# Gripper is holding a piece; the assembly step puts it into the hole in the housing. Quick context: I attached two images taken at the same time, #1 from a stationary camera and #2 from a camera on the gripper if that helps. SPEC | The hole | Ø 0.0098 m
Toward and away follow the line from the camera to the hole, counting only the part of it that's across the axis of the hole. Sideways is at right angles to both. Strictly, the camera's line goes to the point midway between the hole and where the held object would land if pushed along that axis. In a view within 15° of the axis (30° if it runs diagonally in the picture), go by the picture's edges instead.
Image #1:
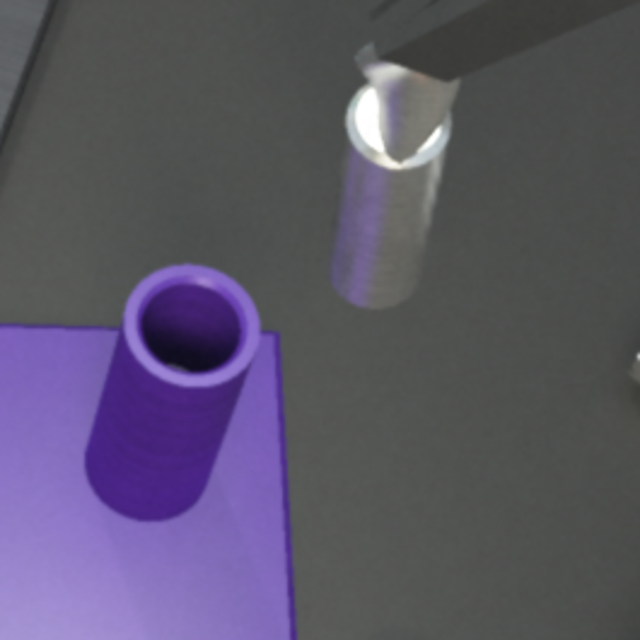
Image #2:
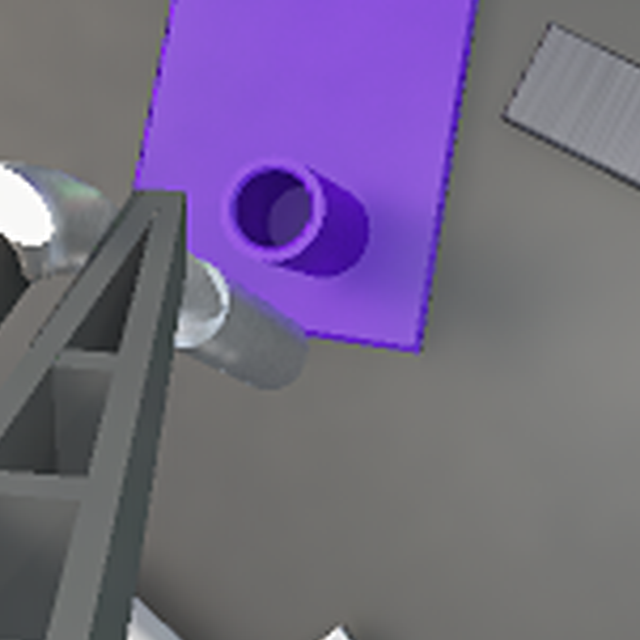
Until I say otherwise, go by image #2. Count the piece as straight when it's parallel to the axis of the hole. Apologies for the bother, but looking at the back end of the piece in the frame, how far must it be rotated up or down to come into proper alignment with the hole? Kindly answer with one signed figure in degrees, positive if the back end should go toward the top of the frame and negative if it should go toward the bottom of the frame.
-8°
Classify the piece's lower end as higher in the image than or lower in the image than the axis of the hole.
Lower
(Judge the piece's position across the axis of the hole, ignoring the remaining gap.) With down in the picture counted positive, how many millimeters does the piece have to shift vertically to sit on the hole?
-18 mm
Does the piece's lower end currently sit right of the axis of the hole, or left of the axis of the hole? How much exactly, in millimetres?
Right, 2 mm
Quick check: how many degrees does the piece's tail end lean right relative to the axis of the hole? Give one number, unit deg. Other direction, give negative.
-3
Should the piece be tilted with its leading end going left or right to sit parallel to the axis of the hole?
Left
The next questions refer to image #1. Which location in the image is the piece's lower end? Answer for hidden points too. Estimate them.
x=374, y=269
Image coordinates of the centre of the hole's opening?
x=191, y=325
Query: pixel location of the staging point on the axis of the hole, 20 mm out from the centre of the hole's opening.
x=222, y=230
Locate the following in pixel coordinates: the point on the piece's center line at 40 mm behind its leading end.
x=403, y=90
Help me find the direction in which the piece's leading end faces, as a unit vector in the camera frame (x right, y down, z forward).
[0.12, 0.39, 0.91]
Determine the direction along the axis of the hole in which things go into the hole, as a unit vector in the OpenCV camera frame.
[-0.01, 0.45, 0.89]
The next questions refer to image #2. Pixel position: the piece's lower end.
x=273, y=352
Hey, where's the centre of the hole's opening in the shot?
x=271, y=208
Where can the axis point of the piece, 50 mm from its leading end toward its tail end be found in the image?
x=128, y=271
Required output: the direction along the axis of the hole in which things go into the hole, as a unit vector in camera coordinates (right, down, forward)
[0.07, 0.24, 0.97]
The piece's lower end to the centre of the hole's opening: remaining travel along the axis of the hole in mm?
4 mm
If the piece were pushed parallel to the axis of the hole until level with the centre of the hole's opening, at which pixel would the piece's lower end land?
x=281, y=353
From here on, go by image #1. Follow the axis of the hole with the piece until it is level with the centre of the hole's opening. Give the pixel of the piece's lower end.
x=366, y=288
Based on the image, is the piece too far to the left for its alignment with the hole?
No
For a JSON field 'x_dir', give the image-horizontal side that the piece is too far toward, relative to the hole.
right
